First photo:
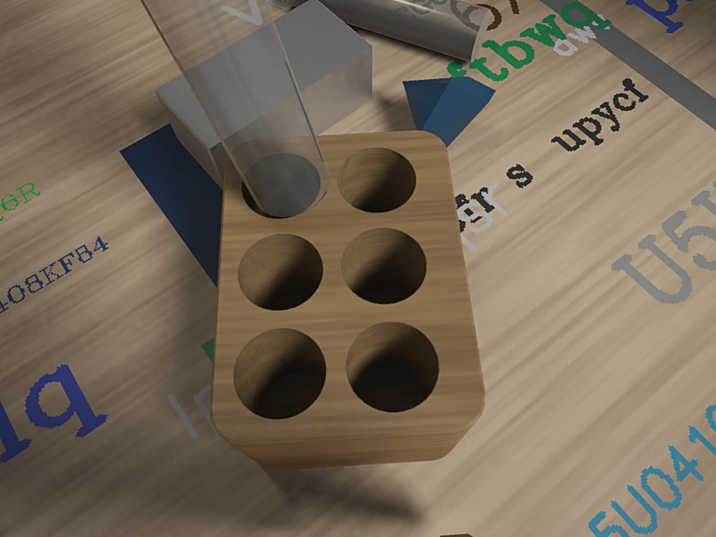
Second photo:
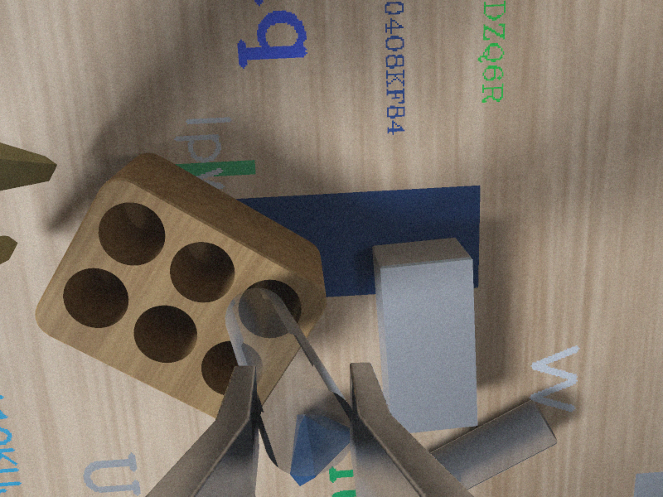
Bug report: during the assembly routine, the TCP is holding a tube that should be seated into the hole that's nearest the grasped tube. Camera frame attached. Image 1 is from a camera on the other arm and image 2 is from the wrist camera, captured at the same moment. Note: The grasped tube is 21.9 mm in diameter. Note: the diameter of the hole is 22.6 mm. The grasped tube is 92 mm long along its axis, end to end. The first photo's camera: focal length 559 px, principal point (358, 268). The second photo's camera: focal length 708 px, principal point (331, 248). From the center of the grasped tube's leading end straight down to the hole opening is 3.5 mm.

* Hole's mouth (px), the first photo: (281, 184)
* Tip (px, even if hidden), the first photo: (292, 187)
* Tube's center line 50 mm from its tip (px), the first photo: (219, 29)
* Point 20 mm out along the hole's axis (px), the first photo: (269, 139)
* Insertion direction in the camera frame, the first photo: [0.02, 0.44, 0.90]
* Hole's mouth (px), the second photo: (269, 309)
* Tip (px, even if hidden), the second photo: (256, 317)
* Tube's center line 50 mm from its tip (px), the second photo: (280, 367)
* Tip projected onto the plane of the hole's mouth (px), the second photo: (256, 313)
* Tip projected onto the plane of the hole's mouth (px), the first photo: (294, 194)

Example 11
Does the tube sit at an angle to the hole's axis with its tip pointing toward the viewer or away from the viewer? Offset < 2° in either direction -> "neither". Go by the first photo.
Toward

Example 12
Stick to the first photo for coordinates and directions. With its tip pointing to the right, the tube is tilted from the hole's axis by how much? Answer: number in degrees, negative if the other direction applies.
9

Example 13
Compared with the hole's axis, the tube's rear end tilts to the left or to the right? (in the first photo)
Left

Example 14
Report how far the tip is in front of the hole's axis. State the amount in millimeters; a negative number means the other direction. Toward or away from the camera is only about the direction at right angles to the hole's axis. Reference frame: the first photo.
4.1

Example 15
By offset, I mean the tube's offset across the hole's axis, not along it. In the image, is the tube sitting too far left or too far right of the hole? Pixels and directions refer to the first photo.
Right

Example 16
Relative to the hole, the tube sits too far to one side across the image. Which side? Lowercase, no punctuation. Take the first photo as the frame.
right
